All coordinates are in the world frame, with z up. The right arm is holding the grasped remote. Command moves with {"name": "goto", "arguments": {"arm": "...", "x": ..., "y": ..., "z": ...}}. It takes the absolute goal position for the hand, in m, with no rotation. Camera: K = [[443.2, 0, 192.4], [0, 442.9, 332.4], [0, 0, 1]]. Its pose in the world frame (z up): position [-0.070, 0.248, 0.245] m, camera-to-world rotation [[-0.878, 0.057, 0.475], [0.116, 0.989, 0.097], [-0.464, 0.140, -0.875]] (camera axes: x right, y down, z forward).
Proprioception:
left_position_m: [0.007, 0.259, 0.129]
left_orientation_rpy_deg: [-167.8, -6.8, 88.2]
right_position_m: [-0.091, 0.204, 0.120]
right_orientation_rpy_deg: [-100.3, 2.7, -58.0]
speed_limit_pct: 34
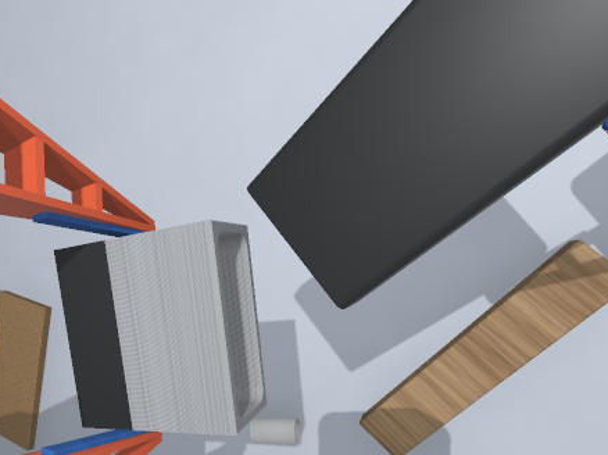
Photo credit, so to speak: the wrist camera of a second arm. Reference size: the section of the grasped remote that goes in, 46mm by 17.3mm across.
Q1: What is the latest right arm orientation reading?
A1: [-100.3, 2.7, -58.0]
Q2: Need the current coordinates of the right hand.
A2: [-0.091, 0.204, 0.120]
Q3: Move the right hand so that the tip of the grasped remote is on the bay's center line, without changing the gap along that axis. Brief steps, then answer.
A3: Now at [-0.091, 0.204, 0.120]
Move by [0.000, 0.020, 0.021]
x: -0.091 + 0.000 = -0.091
y: 0.204 + 0.020 = 0.224
z: 0.120 + 0.021 = 0.141
Answer: {"name": "goto", "arguments": {"arm": "right", "x": -0.091, "y": 0.224, "z": 0.141}}
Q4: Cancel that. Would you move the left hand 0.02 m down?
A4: {"name": "goto", "arguments": {"arm": "left", "x": 0.007, "y": 0.259, "z": 0.109}}
